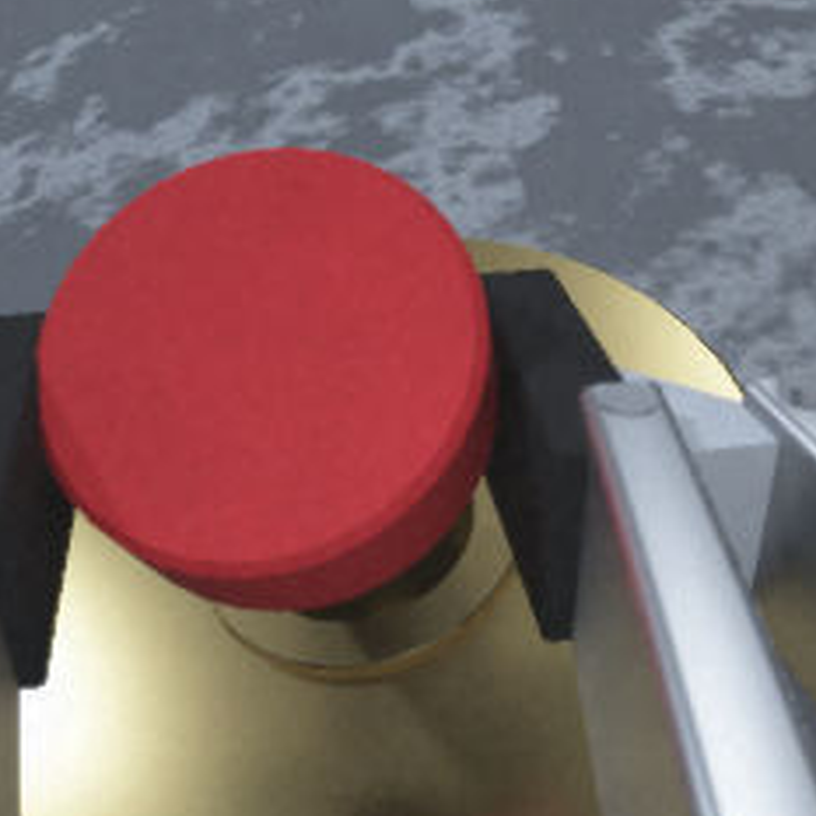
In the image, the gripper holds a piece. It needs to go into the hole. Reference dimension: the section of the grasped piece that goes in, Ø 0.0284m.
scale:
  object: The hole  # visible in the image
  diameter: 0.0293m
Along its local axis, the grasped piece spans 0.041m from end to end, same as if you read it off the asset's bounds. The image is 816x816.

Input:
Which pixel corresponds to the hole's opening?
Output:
(358, 522)
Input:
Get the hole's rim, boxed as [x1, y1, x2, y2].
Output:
[246, 433, 474, 621]
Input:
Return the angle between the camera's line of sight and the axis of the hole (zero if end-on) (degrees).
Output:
39.8°
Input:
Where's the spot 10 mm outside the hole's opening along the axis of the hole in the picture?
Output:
(338, 471)
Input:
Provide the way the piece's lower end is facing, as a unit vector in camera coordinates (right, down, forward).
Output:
[0.22, 0.40, 0.89]
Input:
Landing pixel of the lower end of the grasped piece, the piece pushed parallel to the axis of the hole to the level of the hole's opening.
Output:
(362, 545)
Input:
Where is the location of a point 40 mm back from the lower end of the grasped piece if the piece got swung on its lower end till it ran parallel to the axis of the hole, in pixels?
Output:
(231, 217)
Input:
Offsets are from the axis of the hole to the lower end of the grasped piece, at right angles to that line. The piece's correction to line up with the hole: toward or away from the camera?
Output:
Away
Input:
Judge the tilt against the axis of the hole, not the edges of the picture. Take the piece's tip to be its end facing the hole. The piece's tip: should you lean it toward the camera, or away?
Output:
toward
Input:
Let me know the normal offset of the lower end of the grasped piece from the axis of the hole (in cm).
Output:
0.38 cm
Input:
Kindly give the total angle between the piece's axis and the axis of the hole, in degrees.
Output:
21.4°
